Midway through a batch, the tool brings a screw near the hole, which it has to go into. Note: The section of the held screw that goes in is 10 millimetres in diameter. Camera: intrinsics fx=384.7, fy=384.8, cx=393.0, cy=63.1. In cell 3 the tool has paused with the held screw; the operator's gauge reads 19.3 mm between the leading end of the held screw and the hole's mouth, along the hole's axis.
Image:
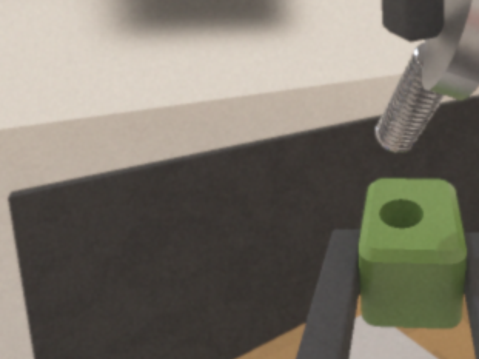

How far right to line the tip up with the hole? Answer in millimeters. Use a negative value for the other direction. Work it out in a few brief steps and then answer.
Tip at (394, 135), hole at (401, 213)
Gap along the axis ≈ 19.3 mm
Pushed straight in, it lands at (394, 204)
Its miss has a component of 6.4 px left
Scale that way ≈ 4.01 px/mm
Offset = 6.4 / 4.01 = 1.6 mm
Answer: 1.6
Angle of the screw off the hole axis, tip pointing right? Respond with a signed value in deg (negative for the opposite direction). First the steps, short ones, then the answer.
Tip at (394, 135)
30 mm back along its center line: (445, 46)
If it were straight, that would be at (394, 10)
The difference has a component of 47.8 px right
At about 4.95 px/mm, that's 47.8 / 4.95 = 9.7 mm
Its back end leans asin(9.7 / 30) = 19° that way, so its tip points left
Answer: -19
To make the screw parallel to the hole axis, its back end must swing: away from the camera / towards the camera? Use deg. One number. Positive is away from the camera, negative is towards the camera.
27
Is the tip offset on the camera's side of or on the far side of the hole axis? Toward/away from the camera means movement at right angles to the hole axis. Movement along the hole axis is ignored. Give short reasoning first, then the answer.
Tip at (394, 135), hole at (401, 213)
Gap along the axis ≈ 19.3 mm
Pushed straight in, it lands at (394, 204)
Its miss has a component of 8.5 px away from the camera
Scale that way ≈ 2.6 px/mm
Offset = 8.5 / 2.6 = 3.3 mm
Answer: Far side
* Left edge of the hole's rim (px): (379, 212)
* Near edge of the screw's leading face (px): (391, 152)
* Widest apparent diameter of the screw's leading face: 40 px
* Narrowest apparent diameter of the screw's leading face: 31 px
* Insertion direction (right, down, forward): [0.00, 0.96, 0.29]
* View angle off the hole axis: 52°
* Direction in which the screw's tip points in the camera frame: [-0.31, 0.68, 0.66]
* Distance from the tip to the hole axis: 3.6 mm
